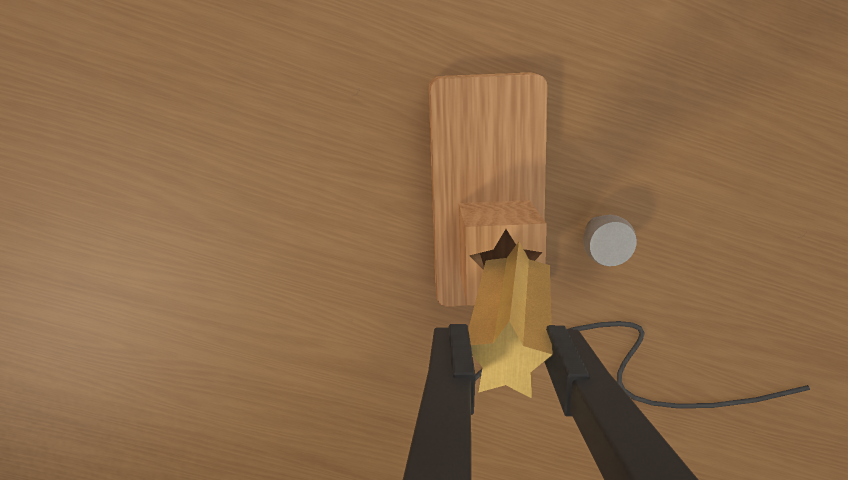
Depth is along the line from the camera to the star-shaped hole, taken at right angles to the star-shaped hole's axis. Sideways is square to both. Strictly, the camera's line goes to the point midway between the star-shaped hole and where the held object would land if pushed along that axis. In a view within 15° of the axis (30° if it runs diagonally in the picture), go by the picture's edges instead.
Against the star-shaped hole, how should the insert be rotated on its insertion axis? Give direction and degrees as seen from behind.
Anticlockwise 3°
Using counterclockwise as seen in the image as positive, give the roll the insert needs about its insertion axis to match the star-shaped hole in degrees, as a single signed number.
3
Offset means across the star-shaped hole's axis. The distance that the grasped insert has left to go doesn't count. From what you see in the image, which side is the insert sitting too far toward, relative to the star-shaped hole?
The right
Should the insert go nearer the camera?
Yes
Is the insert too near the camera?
No
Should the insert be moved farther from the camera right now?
No
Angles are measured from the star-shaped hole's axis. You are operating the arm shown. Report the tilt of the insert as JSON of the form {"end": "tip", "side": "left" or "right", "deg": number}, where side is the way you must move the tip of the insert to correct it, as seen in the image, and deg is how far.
{"end": "tip", "side": "left", "deg": 10}
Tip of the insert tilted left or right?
Right
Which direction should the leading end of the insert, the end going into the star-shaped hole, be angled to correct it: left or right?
left
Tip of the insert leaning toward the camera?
No
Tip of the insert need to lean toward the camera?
Yes
